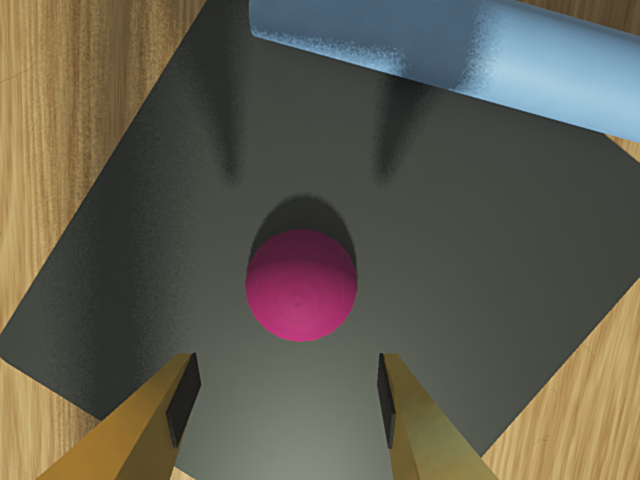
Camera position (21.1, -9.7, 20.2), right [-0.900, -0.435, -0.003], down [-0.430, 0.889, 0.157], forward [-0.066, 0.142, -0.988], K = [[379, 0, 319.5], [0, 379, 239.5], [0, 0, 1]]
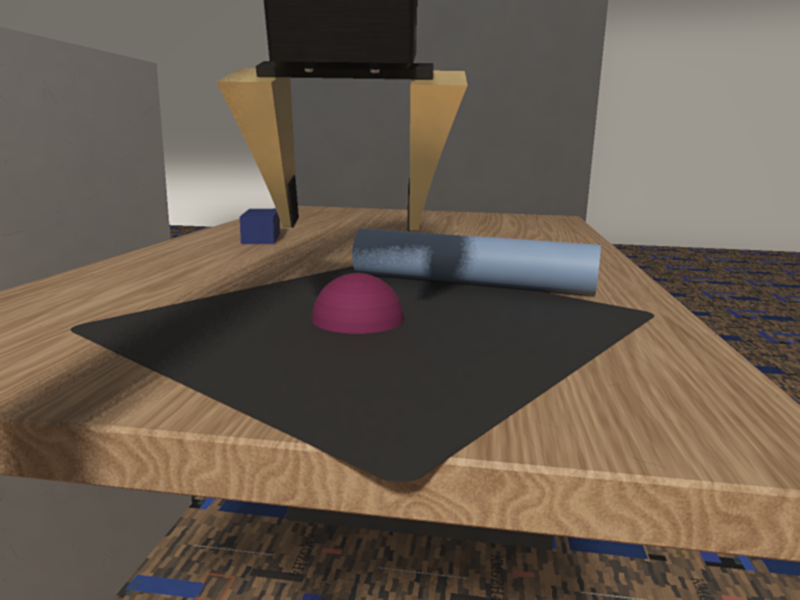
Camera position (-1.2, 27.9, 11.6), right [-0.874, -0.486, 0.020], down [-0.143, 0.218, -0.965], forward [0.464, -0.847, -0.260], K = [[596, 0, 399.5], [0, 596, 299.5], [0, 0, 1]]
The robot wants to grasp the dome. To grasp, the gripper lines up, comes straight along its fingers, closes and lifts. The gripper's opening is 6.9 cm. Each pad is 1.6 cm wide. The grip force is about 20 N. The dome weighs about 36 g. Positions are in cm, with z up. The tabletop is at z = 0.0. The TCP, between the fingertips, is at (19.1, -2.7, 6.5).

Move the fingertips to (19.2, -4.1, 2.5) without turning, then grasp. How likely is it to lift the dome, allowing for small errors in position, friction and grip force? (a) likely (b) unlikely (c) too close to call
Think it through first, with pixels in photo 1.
Open fingertips: (234, 301) and (375, 302)
Their height above the table: 2.5 cm
Way in: clear.
The fingers overlap it by 0.6 cm from their tips.
They meet a corner or a slope.
That's too steep for friction to hold.
Answer: b

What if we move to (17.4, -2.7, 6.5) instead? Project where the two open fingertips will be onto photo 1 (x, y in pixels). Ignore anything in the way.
(238, 386) and (416, 386)

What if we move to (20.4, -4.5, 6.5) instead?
(185, 314) and (369, 314)

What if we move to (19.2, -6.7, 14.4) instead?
(139, 394) and (558, 395)
